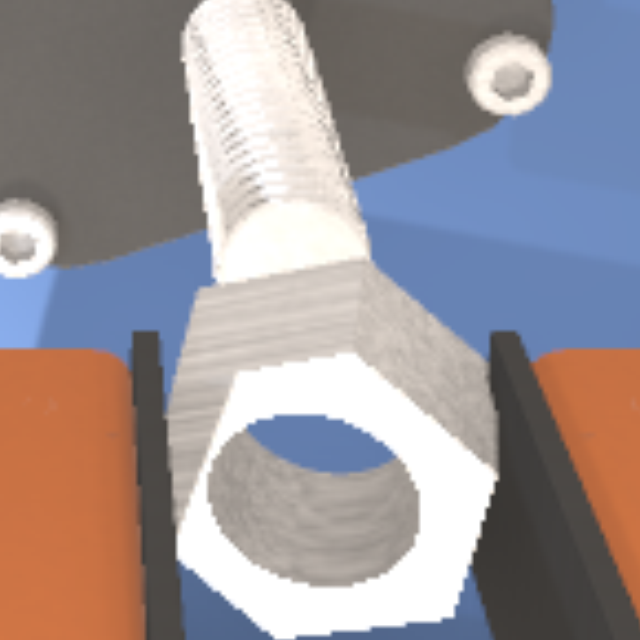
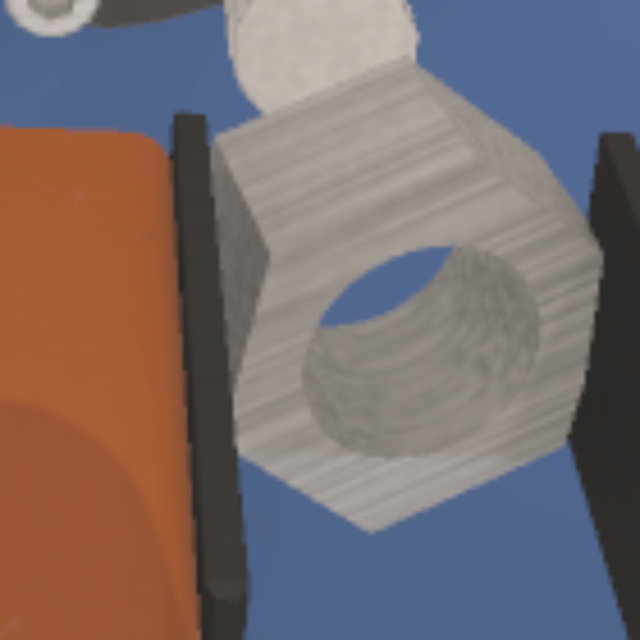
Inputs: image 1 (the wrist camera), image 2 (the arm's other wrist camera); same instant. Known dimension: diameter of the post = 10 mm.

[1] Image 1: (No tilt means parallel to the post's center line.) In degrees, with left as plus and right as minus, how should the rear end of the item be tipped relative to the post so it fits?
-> -13°
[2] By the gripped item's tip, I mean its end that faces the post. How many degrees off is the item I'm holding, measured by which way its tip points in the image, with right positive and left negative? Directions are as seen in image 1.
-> 13°
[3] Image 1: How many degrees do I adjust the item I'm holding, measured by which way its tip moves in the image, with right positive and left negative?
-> -13°
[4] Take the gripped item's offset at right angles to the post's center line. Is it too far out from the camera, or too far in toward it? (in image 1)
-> Too far in toward the camera, 1 mm.
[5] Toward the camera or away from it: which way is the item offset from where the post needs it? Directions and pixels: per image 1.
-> Toward
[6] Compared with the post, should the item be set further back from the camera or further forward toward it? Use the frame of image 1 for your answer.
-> Further back
